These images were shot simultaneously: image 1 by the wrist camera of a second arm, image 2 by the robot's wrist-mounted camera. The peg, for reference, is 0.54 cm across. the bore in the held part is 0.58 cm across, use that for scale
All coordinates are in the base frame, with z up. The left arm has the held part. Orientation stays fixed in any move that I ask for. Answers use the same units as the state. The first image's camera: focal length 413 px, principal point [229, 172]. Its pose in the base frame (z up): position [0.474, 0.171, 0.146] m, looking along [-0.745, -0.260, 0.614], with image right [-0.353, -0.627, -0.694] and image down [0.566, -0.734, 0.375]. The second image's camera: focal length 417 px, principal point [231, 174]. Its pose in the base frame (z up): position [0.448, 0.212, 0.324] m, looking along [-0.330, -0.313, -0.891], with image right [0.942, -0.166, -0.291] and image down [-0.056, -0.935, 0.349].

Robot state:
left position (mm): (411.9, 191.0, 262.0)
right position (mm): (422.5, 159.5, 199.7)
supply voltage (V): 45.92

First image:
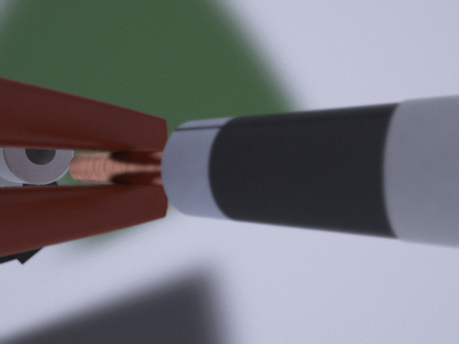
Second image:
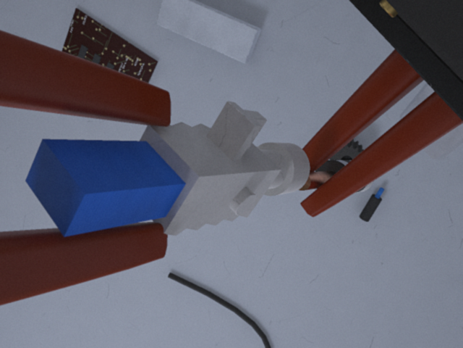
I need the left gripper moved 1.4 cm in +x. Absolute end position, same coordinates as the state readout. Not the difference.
(425.9, 191.0, 262.0)
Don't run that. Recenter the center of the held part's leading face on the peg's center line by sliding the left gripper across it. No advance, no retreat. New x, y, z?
(411.8, 187.1, 263.4)
